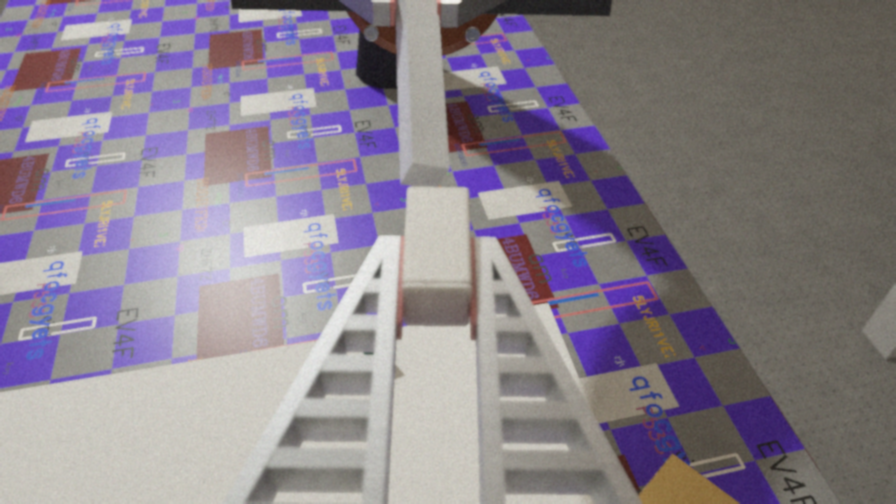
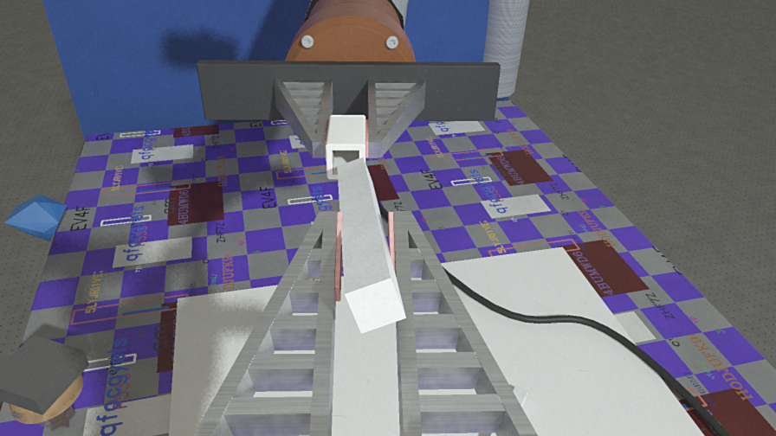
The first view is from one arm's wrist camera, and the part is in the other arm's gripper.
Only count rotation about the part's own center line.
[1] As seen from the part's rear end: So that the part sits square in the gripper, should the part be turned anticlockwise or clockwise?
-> clockwise
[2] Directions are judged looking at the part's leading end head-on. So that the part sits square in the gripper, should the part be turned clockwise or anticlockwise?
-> anticlockwise
